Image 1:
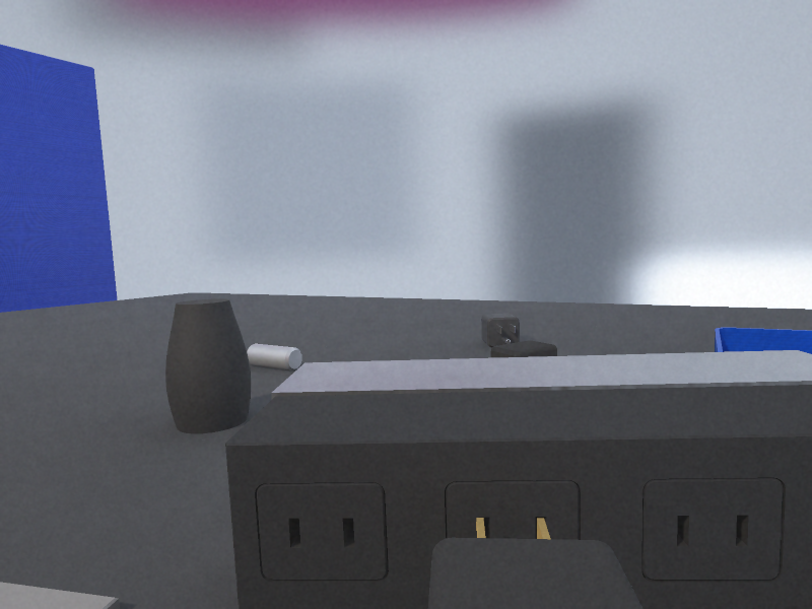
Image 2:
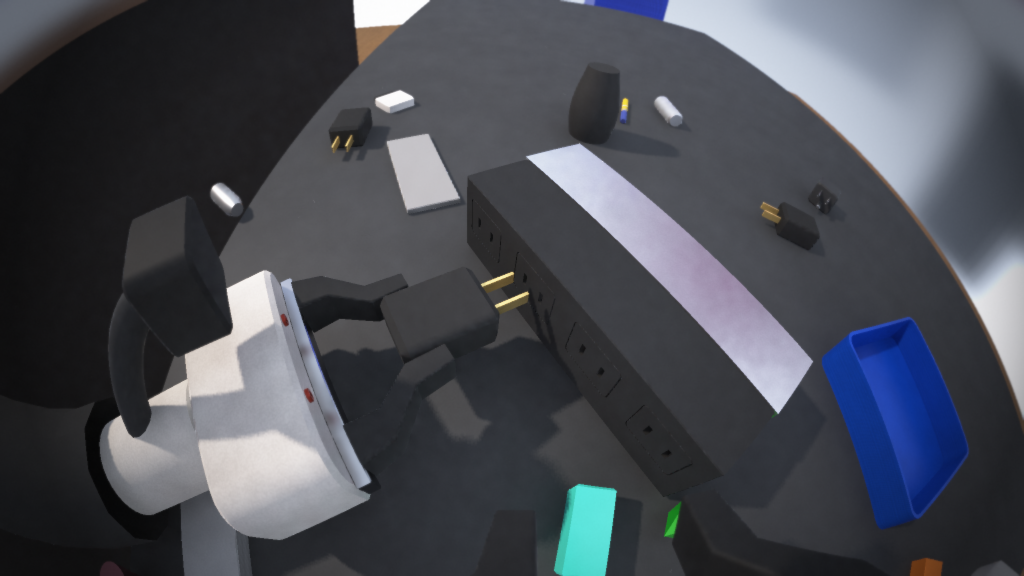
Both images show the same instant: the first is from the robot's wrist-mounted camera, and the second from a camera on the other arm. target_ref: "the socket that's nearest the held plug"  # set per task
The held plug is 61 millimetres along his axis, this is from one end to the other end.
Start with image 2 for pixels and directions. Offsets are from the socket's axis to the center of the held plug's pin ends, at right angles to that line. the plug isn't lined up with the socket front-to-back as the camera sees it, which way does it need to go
back, away from the camera
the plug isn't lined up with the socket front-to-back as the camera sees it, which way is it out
forward, toward the camera
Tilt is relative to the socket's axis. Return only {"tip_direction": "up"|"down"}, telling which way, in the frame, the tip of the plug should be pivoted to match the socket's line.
{"tip_direction": "up"}
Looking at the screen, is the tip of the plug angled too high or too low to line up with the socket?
Too low
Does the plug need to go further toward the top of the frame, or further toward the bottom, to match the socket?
Further toward the bottom
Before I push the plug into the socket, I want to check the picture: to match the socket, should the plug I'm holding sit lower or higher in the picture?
lower
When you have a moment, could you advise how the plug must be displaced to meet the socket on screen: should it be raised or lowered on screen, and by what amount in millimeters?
Lowered, 3.2 mm
